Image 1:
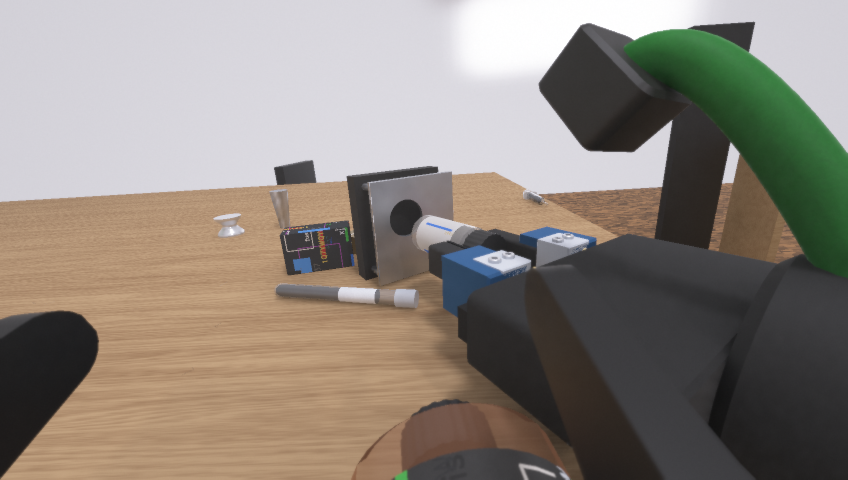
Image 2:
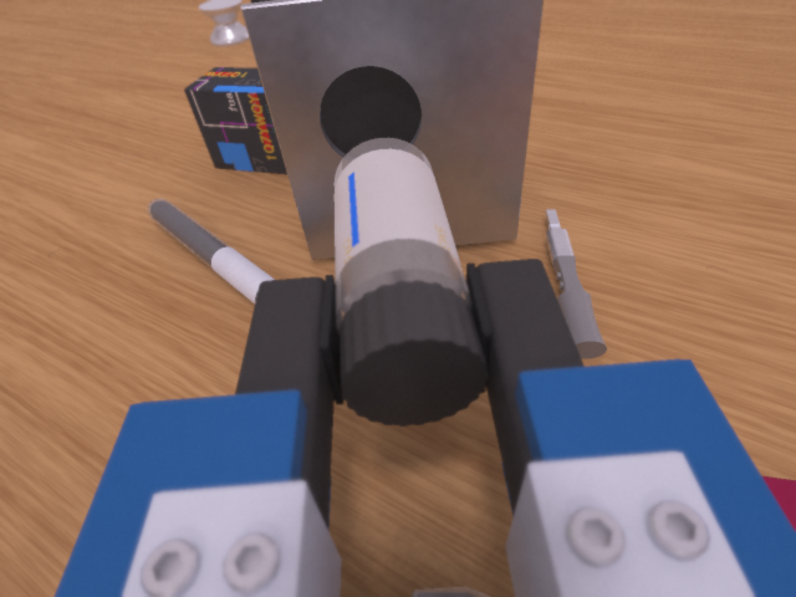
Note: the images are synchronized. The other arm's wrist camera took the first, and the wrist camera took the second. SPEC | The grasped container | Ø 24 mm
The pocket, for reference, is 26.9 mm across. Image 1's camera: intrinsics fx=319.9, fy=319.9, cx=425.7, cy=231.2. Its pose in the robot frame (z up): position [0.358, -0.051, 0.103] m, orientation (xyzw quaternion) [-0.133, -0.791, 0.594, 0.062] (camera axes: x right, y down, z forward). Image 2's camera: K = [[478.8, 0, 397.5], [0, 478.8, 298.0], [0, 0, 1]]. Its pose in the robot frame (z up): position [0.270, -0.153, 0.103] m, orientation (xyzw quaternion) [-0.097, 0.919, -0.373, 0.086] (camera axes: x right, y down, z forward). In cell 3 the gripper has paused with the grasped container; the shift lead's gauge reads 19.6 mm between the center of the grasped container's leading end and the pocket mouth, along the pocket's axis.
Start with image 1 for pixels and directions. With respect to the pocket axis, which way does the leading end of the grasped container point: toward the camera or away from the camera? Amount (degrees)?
2.5° toward

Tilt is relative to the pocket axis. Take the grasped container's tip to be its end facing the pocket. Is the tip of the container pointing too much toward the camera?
Yes

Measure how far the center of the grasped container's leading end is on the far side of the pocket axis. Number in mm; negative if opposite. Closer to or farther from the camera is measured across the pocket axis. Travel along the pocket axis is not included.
4.9
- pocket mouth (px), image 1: [406, 218]
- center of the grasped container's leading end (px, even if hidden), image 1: [424, 232]
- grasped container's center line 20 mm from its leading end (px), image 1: [443, 238]
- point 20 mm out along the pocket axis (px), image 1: [421, 223]
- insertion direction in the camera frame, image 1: [-0.55, -0.21, 0.81]
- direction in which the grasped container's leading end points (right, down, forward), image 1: [-0.59, -0.20, 0.78]
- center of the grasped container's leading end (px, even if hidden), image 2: [383, 180]
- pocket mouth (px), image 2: [371, 119]
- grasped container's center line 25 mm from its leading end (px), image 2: [393, 243]
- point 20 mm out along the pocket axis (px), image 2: [372, 157]
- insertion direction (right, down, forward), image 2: [-0.05, -0.71, 0.71]
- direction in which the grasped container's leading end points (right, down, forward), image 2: [-0.10, -0.70, 0.71]
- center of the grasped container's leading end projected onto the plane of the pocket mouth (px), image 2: [381, 142]
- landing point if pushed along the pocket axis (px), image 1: [409, 226]

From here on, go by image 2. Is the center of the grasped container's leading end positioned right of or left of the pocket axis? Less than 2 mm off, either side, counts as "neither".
right

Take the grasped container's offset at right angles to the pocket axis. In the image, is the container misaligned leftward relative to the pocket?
No
